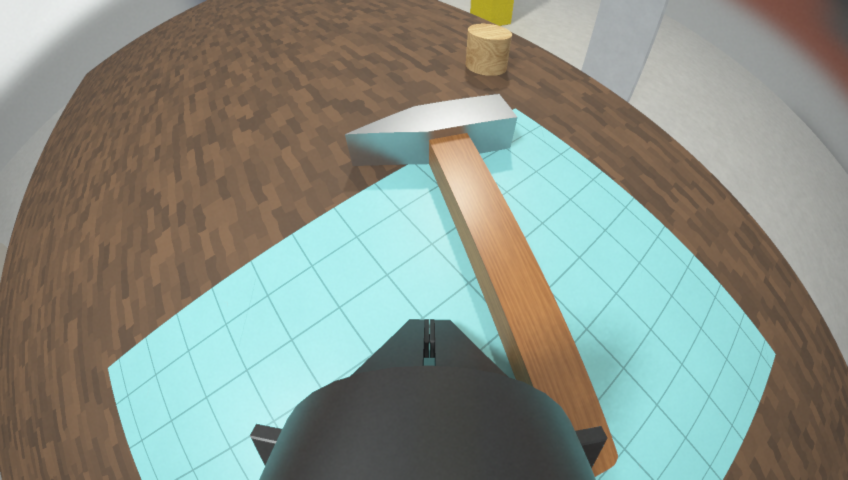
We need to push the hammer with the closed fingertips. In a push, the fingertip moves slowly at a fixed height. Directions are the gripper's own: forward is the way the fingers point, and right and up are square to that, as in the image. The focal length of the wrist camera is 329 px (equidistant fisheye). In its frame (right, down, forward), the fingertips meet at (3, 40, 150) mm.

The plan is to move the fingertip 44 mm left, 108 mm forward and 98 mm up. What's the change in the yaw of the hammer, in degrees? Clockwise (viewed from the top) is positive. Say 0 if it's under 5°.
27

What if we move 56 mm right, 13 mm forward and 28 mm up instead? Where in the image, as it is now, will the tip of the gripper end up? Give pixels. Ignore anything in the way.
(544, 260)

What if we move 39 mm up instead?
(429, 247)

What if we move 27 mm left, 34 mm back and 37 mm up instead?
(349, 283)
